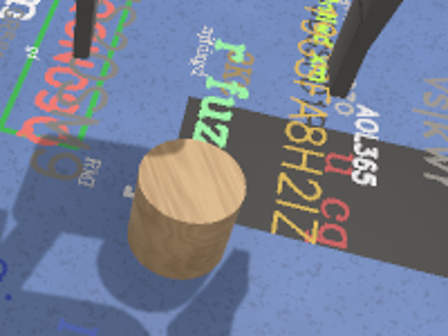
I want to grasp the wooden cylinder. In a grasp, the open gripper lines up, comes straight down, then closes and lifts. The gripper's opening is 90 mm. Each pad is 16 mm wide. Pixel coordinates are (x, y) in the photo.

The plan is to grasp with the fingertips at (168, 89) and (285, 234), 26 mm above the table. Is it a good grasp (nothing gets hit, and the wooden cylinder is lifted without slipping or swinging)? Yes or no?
No
